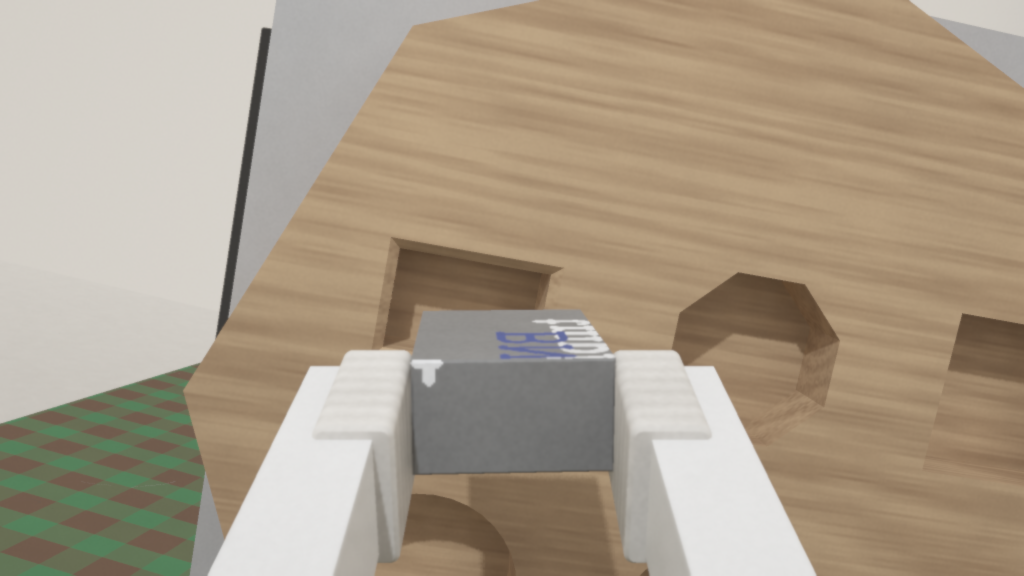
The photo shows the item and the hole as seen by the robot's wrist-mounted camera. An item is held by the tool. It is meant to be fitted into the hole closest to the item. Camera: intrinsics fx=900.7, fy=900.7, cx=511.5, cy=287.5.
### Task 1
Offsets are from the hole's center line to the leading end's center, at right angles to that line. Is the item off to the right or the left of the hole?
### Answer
It's off to the right.
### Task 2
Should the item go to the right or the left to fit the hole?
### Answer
It should go to the left.
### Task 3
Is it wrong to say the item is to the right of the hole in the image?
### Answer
No
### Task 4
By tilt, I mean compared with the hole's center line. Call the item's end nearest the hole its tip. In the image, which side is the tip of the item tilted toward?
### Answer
Right
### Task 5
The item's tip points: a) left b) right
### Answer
b
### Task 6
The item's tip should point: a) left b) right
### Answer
a
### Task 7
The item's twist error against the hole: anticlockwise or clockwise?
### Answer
The twist error is anticlockwise.
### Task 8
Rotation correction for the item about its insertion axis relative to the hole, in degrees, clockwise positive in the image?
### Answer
+11
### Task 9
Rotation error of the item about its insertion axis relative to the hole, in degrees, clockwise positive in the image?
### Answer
-11
